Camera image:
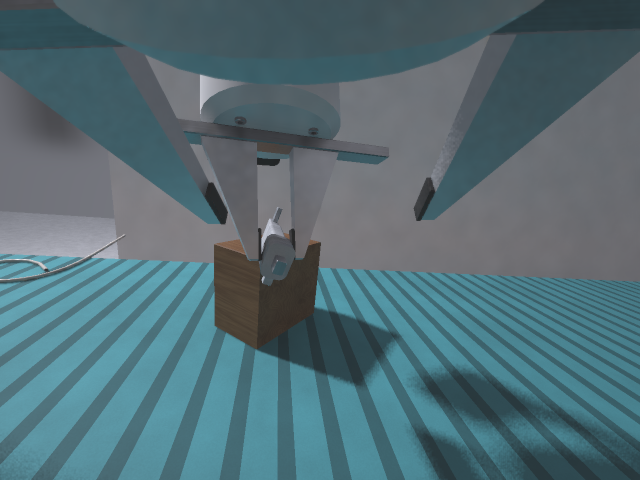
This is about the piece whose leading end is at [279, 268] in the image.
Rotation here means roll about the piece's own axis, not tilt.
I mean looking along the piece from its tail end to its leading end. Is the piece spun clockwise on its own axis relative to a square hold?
No
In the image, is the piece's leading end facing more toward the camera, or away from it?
Toward
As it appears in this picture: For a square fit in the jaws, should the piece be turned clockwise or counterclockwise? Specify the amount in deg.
17 degrees counterclockwise
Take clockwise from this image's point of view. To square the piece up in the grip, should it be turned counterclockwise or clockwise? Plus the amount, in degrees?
17 degrees counterclockwise
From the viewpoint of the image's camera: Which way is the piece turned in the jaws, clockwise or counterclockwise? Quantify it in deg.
17 degrees clockwise
